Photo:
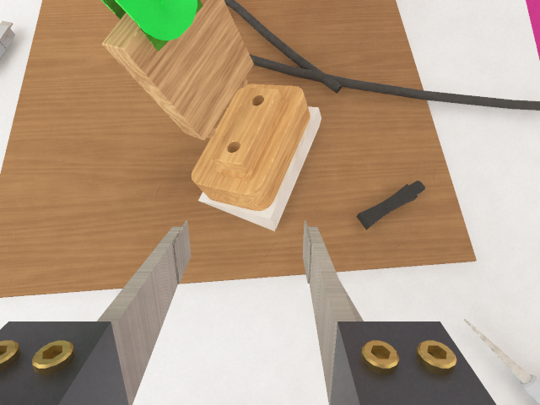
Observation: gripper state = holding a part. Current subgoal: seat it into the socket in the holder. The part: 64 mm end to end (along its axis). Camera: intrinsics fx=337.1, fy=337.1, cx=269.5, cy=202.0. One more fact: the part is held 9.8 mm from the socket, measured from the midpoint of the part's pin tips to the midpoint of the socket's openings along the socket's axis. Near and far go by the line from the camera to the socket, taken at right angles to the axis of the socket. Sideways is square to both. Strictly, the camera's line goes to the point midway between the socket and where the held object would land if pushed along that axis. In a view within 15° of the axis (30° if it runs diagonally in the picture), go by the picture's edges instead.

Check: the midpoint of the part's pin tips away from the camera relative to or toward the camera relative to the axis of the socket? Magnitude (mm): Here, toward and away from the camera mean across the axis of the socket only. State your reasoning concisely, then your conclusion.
Leading end at (226, 108), socket at (246, 122)
Gap along the axis ≈ 9.8 mm
Pushed straight in, it lands at (234, 121)
Its miss has a component of 7.0 px away from the camera
Scale that way ≈ 1.26 px/mm
Offset = 7.0 / 1.26 = 5.6 mm
=> 5.6 mm away
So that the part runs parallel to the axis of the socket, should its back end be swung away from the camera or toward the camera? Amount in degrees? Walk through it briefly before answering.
If it were straight, the part would be seen about 52° from end-on
It's seen about 46° from end-on
Its back end leans 52 - 46 = 6° toward the camera, so its leading end points away from the camera
=> 6° away
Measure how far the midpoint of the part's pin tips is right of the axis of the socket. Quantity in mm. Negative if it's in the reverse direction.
-4.9
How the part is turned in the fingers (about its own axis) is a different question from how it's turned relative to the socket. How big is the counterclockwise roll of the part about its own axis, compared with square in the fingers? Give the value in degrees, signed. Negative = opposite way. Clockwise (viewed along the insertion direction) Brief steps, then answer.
Across its leading end, its midline runs from (207, 138) to (245, 80)
Square in the fingers, that would run from (202, 135) to (251, 82)
So it's rolled about 13° counterclockwise
=> 13
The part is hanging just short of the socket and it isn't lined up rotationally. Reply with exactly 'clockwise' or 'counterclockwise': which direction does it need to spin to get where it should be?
counterclockwise
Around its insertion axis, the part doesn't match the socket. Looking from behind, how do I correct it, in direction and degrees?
Counter-clockwise by 9°
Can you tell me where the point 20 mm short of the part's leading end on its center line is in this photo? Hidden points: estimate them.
(209, 81)
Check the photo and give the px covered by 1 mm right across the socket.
1.9
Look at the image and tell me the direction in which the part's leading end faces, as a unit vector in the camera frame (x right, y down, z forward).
[0.30, 0.38, 0.87]
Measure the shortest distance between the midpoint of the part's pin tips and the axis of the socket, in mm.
7.4
